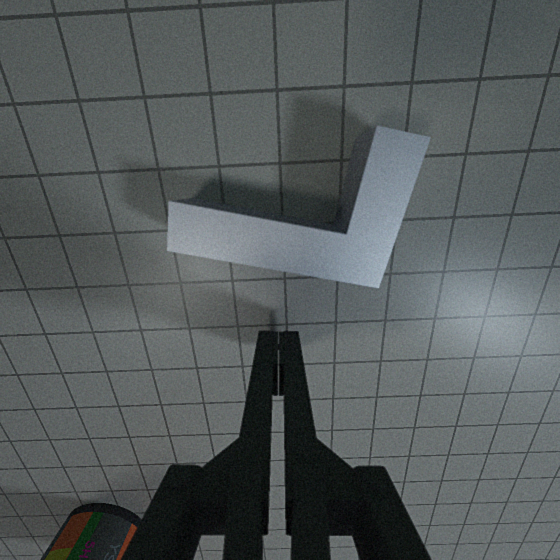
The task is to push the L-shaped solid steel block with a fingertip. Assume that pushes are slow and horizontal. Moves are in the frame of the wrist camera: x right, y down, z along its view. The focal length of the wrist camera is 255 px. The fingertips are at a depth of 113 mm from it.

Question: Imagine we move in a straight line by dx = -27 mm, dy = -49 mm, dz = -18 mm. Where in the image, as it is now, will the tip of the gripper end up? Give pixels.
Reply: (205, 226)

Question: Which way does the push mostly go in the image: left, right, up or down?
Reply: up

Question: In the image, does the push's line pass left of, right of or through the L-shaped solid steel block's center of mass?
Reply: Left of it

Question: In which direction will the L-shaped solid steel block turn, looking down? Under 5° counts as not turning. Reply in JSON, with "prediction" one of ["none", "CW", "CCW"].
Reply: {"prediction": "CW"}

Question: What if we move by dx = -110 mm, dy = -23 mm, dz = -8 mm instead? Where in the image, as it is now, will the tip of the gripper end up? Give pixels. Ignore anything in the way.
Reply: (13, 297)

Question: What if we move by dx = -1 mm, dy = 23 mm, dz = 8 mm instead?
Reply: (277, 391)

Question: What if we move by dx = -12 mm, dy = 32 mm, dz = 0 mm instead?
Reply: (252, 418)
